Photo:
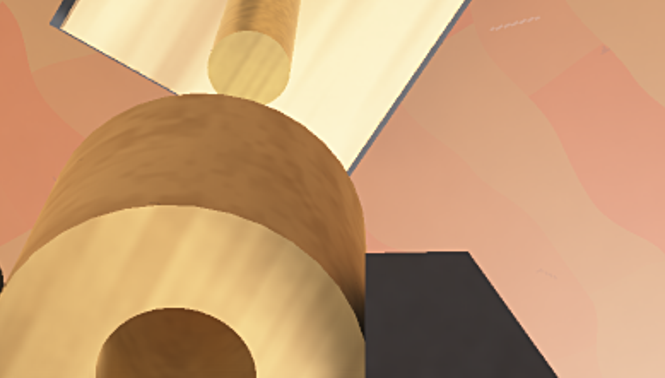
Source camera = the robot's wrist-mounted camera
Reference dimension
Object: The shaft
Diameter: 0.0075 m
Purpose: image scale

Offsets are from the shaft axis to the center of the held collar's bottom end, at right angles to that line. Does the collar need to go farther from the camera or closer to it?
Closer to the camera, by 1 mm.
